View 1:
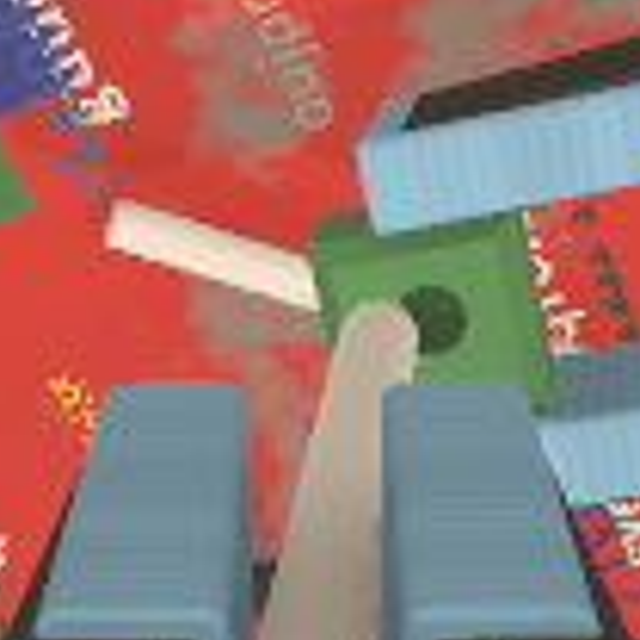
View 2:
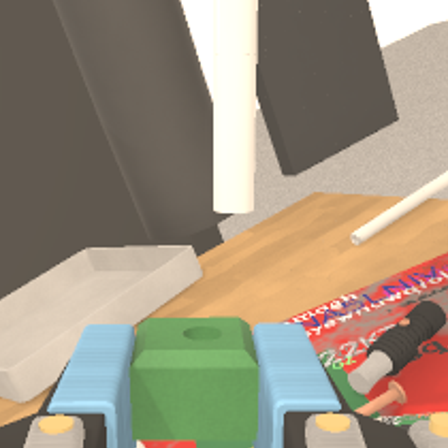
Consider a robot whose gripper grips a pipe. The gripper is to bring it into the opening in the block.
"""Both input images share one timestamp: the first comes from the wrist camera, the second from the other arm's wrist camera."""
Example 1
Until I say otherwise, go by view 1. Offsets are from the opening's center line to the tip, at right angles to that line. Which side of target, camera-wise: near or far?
Near.

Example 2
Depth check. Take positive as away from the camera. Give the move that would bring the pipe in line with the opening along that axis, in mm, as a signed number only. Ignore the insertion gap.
+4.1

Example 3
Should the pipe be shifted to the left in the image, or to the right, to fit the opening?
It should be shifted to the right.

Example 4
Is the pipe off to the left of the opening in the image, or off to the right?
It's off to the left.
